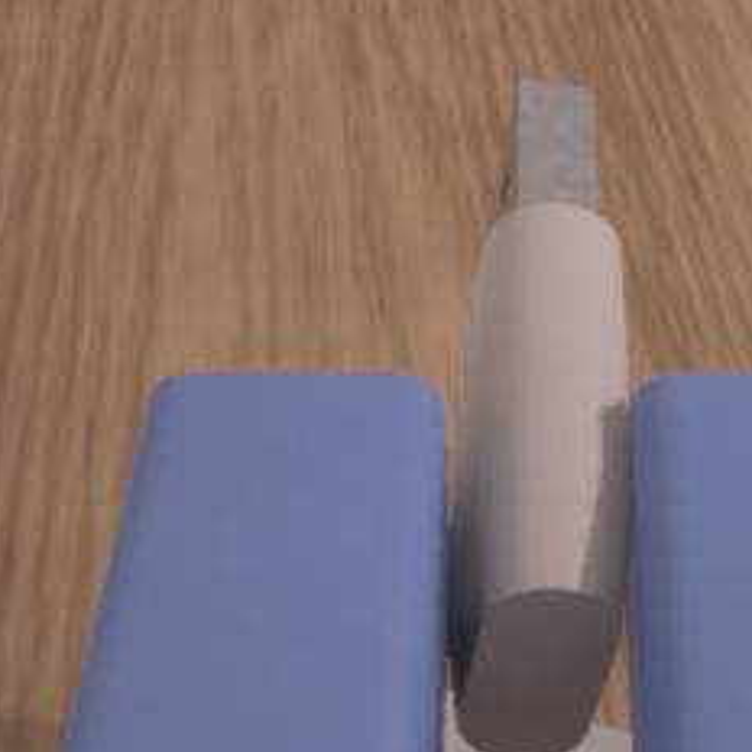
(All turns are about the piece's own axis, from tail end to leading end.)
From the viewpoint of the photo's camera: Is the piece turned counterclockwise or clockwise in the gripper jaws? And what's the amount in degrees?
clockwise, 11°

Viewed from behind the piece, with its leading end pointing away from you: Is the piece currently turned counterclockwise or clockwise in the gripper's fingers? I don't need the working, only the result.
clockwise

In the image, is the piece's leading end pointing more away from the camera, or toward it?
away
